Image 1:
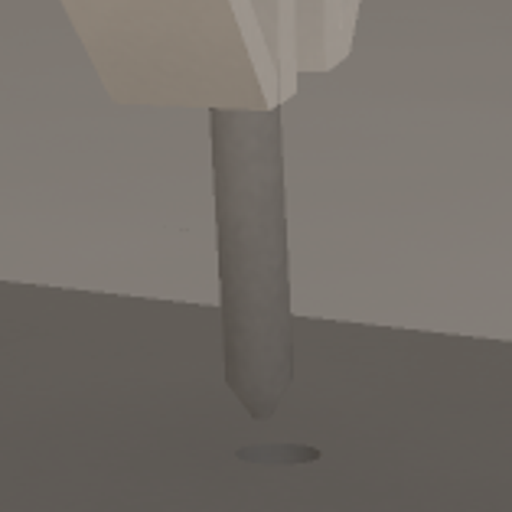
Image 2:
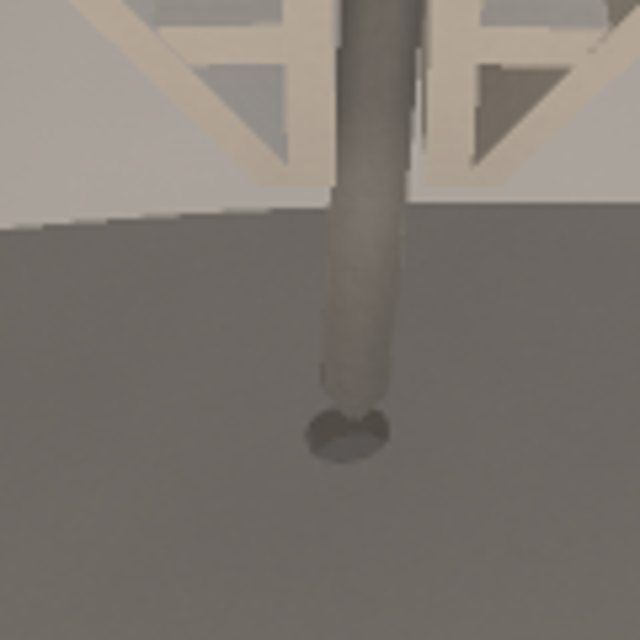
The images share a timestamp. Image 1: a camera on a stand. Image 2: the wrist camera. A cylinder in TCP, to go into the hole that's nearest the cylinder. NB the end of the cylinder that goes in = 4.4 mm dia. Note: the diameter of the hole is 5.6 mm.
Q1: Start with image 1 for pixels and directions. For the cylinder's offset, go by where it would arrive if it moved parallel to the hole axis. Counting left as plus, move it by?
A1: -1 mm

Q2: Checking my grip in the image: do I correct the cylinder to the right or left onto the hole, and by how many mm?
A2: Right, 1 mm

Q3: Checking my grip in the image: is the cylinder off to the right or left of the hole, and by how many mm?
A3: Left, 1 mm

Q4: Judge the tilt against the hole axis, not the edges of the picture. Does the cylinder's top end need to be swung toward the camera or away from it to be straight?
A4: The top end needs to be swung away from the camera.

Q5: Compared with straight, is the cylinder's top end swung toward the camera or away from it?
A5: The top end is swung toward the camera.

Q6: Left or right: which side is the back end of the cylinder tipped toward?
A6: Left

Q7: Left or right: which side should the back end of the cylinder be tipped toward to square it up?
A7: Right
